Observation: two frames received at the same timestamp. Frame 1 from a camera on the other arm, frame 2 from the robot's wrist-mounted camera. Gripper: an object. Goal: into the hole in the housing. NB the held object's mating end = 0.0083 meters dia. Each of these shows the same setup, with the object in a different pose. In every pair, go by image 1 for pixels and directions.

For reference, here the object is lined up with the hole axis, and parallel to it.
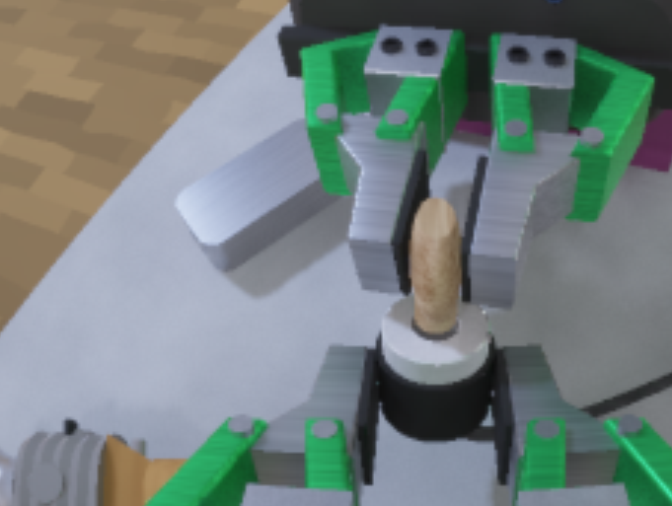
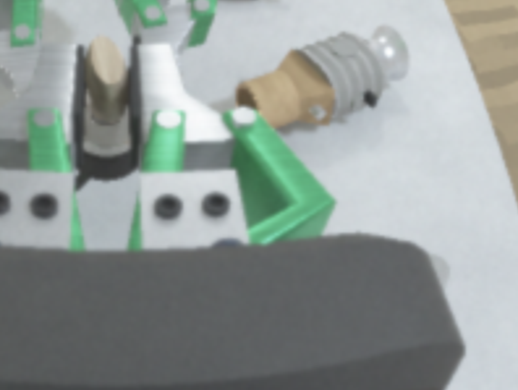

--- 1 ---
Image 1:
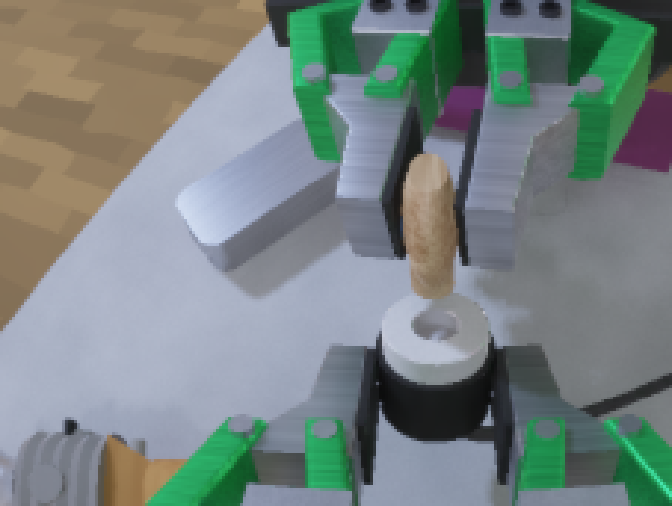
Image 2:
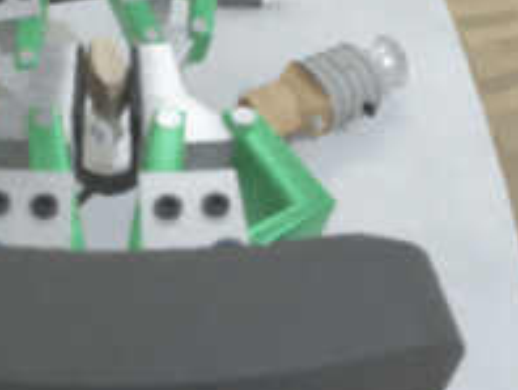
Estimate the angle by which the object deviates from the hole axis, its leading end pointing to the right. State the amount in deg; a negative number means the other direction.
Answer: +2
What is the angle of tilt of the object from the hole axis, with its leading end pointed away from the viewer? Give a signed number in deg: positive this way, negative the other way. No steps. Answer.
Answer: 0
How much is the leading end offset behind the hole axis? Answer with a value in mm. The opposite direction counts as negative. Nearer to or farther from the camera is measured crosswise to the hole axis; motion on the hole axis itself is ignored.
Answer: -2
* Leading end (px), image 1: (433, 285)
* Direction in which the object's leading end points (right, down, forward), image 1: [0.03, 0.88, 0.48]

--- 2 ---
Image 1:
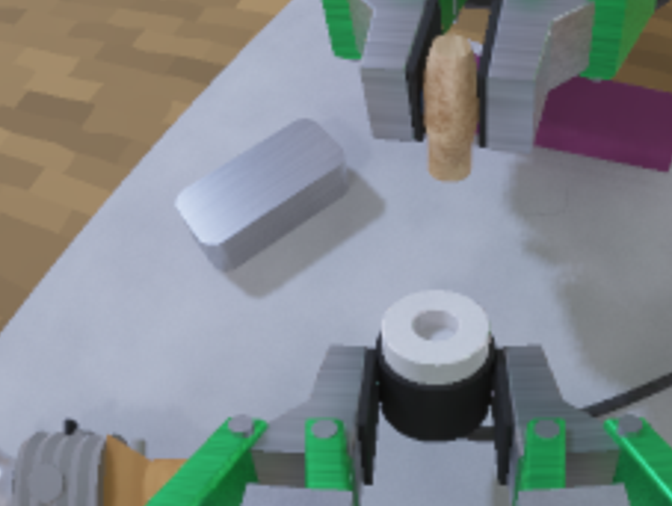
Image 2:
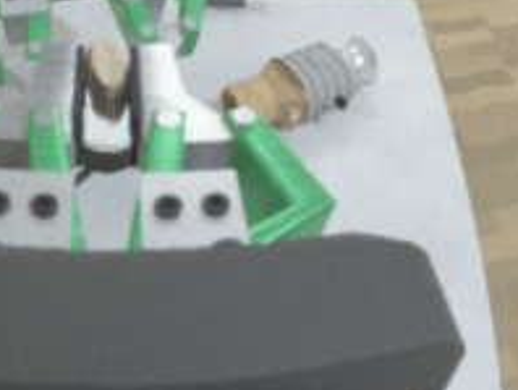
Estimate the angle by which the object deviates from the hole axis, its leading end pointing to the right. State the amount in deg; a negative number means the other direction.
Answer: 0
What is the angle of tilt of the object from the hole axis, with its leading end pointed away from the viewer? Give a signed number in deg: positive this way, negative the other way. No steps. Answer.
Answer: -1
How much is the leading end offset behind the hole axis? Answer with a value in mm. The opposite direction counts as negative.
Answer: +11
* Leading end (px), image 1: (449, 171)
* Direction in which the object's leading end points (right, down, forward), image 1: [-0.01, 0.89, 0.46]

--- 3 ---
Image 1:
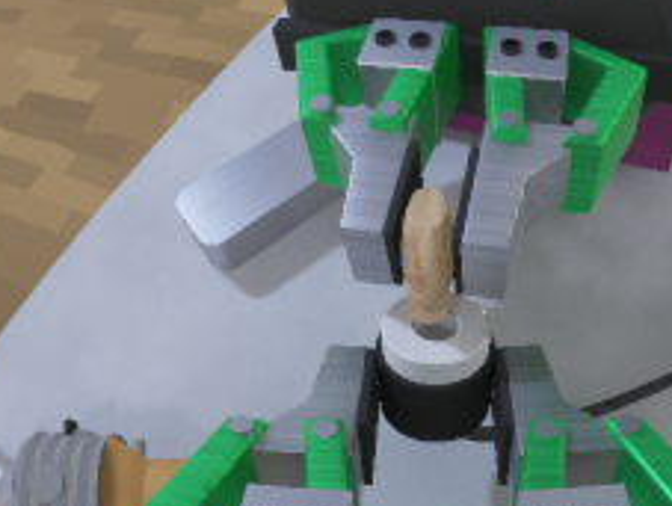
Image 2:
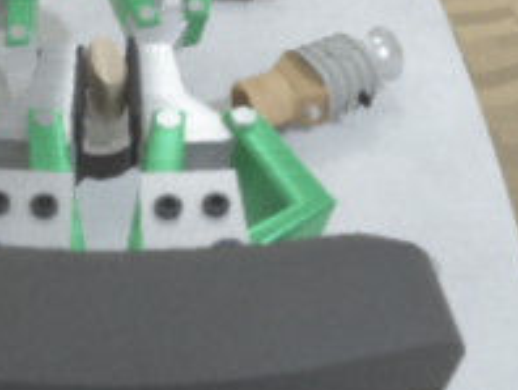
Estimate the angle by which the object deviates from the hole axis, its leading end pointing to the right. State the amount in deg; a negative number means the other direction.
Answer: 0
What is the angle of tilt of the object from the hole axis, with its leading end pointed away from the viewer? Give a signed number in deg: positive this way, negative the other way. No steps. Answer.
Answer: 0
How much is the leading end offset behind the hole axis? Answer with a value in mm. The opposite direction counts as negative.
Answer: +1
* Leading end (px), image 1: (428, 311)
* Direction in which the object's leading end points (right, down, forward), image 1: [0.00, 0.88, 0.47]

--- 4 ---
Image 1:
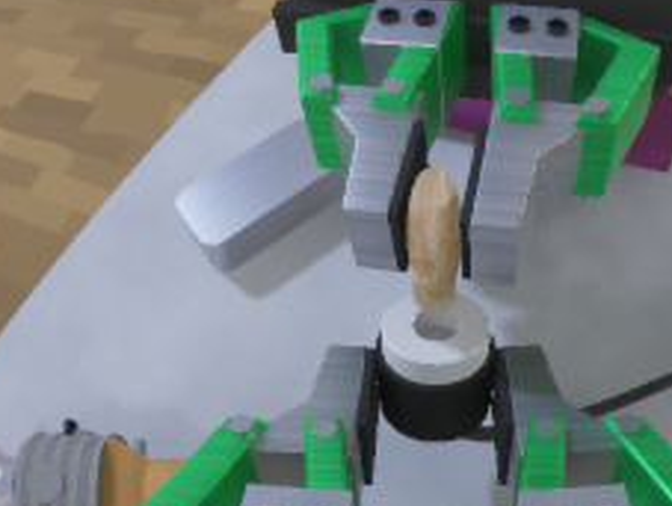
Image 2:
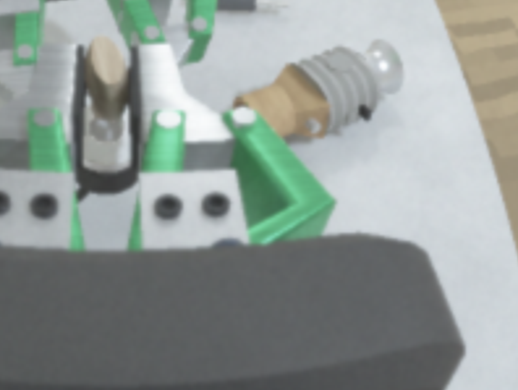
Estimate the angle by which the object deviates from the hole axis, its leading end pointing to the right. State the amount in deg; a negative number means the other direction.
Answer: 0
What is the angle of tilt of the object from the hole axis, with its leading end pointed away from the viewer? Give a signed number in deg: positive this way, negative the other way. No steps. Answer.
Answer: 0
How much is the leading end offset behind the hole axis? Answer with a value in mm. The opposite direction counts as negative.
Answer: -2
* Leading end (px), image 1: (434, 298)
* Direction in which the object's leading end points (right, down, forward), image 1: [0.00, 0.88, 0.47]

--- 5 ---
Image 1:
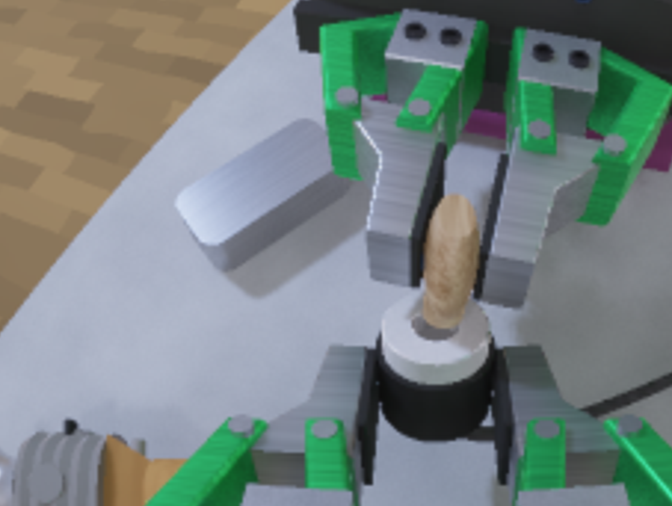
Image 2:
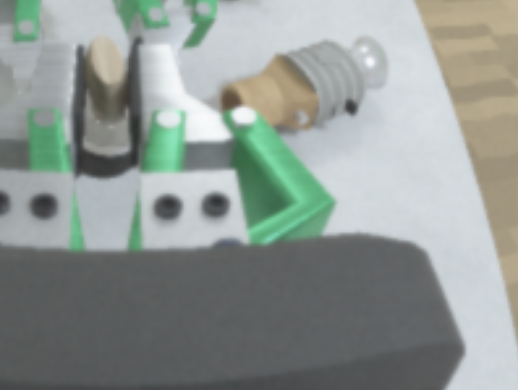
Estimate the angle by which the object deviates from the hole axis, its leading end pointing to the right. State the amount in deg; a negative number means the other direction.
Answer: -5
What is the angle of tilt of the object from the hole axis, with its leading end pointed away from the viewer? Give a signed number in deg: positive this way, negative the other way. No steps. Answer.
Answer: +3
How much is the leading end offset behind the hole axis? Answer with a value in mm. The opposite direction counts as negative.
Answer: 0
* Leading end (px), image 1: (442, 314)
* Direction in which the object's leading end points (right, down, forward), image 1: [-0.09, 0.85, 0.51]
